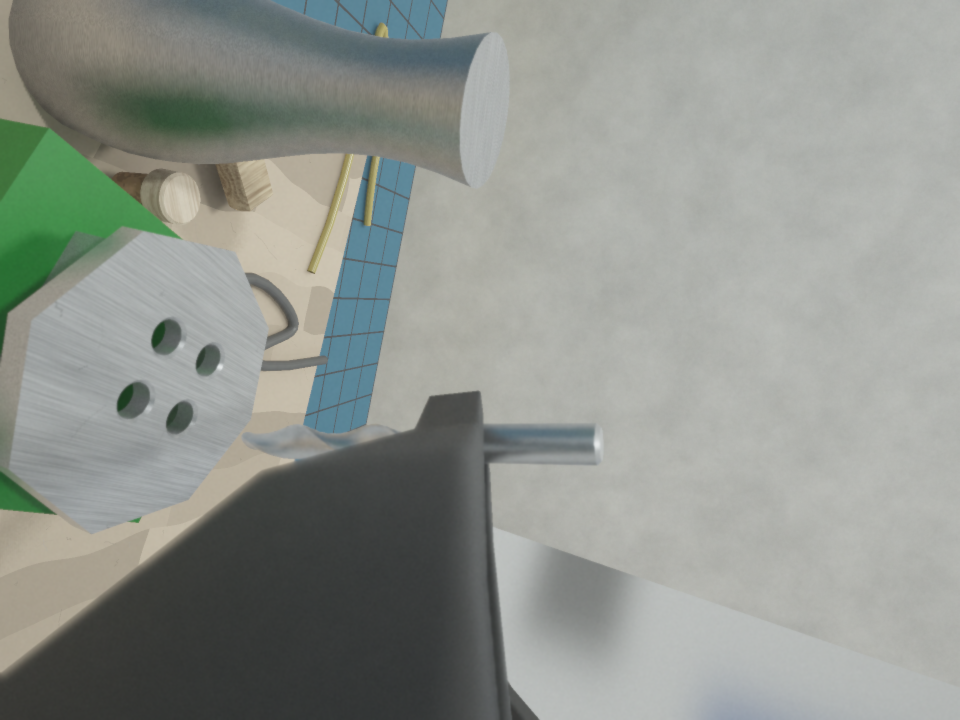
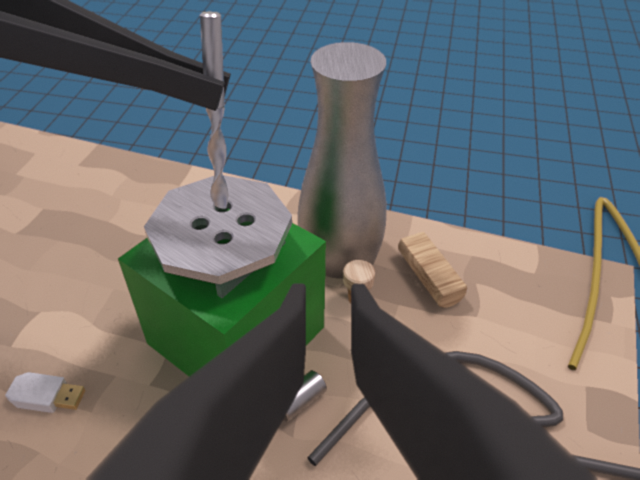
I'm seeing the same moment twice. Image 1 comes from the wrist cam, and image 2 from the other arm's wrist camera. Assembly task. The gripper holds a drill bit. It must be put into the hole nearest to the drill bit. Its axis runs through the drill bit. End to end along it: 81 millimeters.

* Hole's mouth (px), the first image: (182, 418)
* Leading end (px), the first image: (252, 441)
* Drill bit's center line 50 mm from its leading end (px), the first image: (449, 442)
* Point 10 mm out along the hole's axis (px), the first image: (215, 430)
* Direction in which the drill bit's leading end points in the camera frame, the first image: [-0.95, 0.04, 0.32]
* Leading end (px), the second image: (219, 205)
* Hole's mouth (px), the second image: (223, 236)
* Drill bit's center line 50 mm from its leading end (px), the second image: (214, 94)
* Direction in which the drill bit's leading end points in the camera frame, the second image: [-0.04, 0.88, 0.48]
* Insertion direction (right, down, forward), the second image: [0.00, 0.70, 0.71]
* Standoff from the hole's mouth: 0.0201 m
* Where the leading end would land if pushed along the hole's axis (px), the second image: (224, 237)
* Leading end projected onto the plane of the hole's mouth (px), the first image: (184, 417)

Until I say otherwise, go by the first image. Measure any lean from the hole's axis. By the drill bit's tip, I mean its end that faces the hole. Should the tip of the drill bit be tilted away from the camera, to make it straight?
No

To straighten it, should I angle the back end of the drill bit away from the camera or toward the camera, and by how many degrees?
Away from the camera, 9 degrees

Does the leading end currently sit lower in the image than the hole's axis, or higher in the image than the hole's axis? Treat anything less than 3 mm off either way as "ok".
ok

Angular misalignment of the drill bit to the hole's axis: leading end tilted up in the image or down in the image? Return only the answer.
Down
